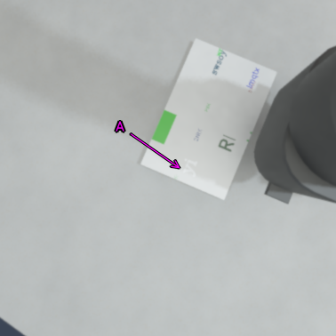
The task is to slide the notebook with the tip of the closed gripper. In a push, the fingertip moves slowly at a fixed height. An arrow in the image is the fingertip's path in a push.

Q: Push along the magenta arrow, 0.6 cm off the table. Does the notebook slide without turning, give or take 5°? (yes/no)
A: no
